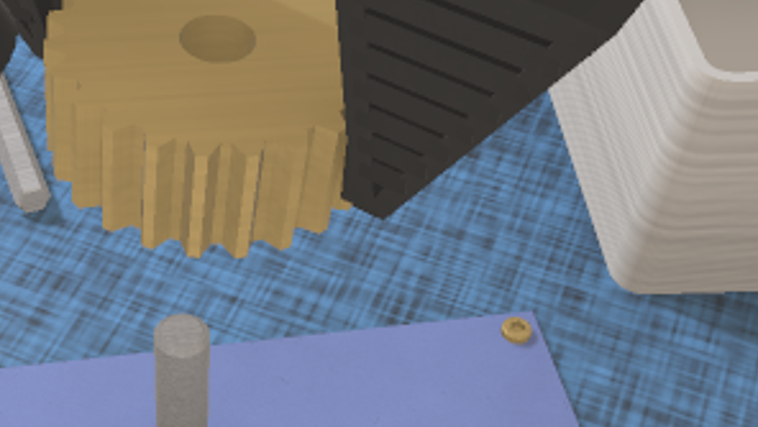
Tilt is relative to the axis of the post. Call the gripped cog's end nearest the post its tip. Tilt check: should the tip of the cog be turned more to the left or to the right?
right
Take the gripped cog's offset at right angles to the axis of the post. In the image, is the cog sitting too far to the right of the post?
Yes
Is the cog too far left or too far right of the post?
right
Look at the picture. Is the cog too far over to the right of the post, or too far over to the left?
right
